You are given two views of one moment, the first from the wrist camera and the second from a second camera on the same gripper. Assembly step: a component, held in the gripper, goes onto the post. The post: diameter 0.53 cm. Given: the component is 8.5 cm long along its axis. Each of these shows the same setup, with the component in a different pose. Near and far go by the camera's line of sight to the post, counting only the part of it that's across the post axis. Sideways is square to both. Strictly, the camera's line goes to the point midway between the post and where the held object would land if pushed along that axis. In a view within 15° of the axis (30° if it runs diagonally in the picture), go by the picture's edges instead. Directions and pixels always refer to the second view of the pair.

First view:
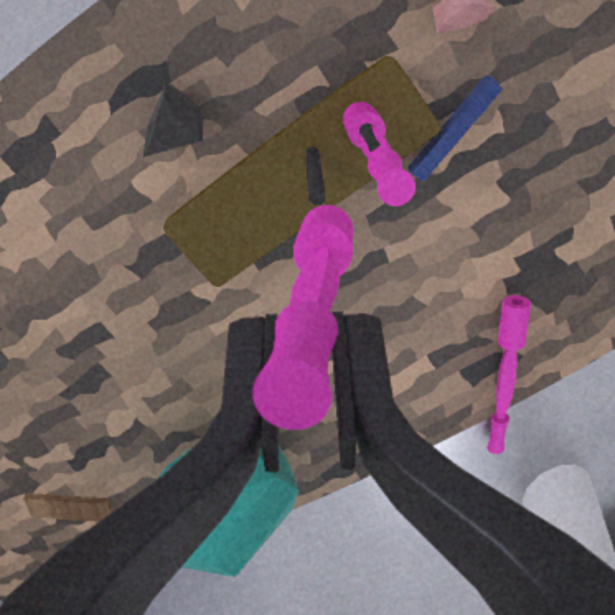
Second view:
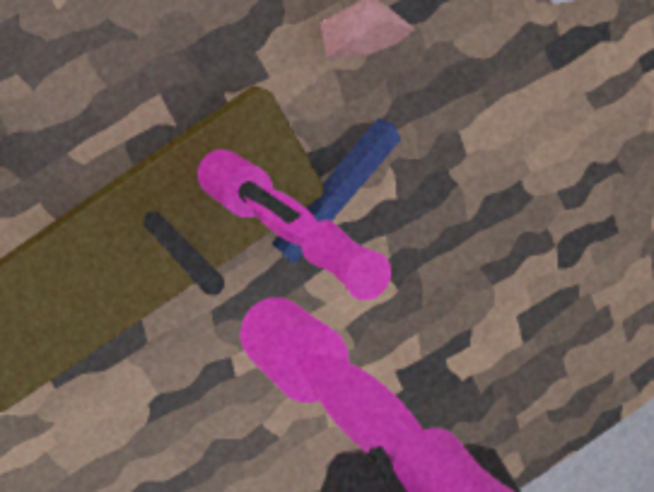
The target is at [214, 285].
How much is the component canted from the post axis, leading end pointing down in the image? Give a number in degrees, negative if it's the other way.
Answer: +8

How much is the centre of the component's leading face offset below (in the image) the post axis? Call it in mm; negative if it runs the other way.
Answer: -1.7

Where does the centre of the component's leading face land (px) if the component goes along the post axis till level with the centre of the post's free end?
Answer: [221, 277]

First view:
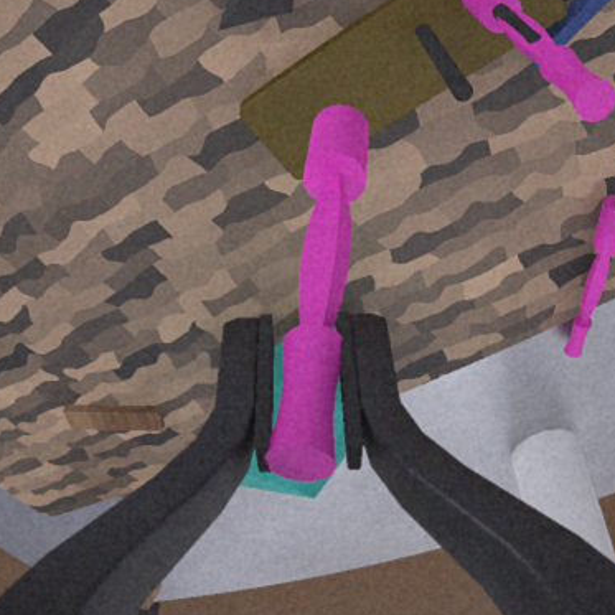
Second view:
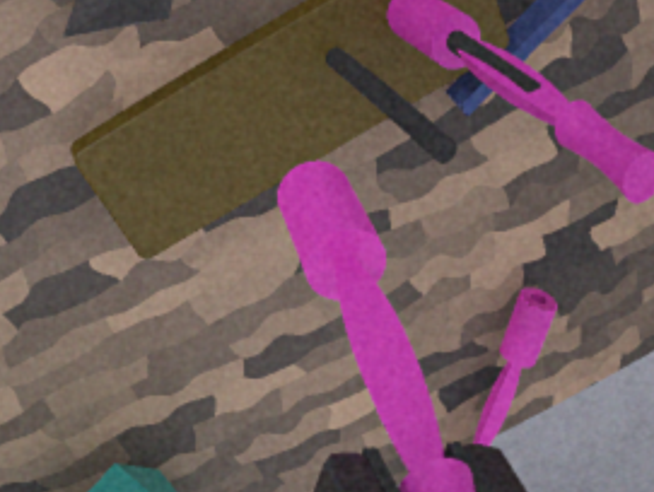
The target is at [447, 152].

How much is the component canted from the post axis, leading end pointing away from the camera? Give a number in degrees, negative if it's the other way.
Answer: +4

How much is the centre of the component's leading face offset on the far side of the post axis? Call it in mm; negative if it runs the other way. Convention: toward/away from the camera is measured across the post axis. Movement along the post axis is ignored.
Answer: -21.2

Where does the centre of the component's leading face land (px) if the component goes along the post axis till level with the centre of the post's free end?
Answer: [295, 172]

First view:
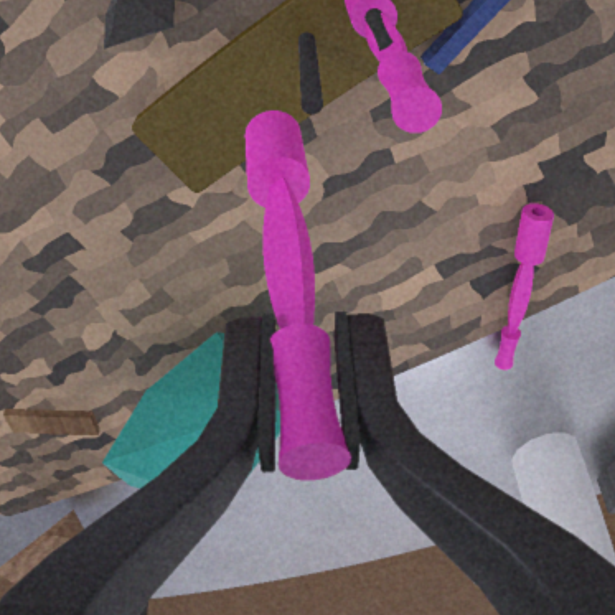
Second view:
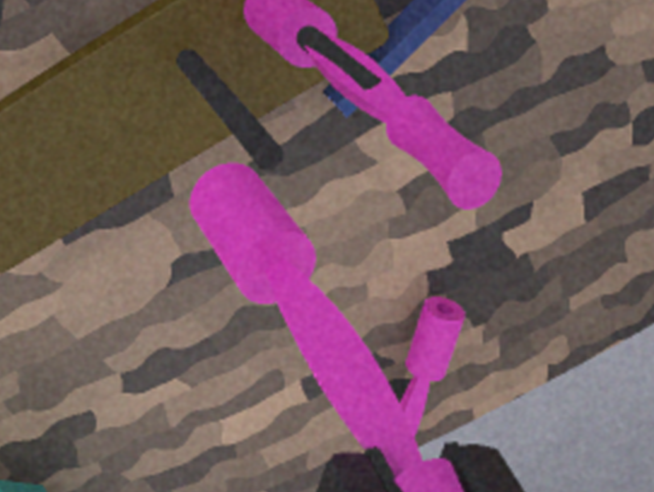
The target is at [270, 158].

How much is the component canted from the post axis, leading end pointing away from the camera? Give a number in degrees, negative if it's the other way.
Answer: -5

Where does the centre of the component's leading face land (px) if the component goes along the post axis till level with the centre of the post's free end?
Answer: [215, 181]

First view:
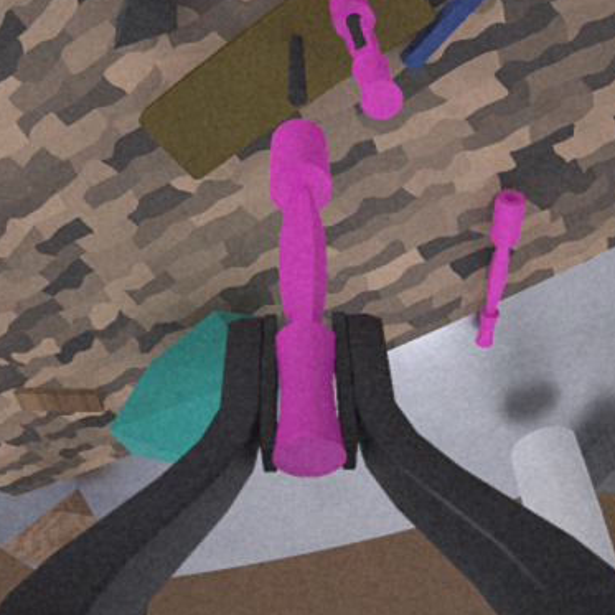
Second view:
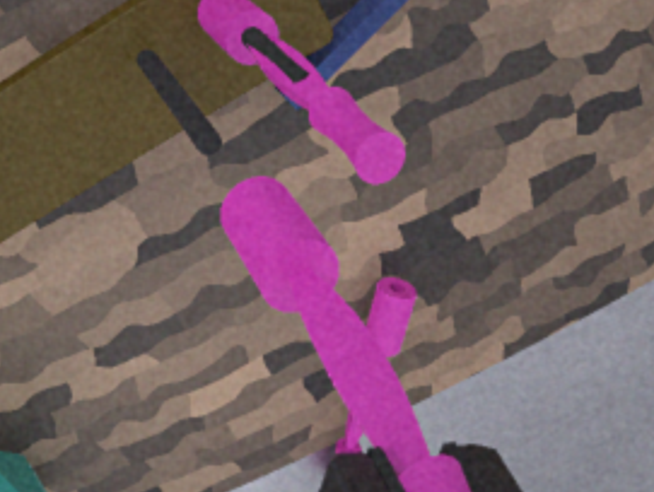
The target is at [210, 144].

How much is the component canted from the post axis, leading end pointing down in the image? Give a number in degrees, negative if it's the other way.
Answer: 0

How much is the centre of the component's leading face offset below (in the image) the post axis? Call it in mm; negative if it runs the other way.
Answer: 0.0

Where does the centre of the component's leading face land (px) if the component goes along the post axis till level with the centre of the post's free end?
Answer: [210, 144]
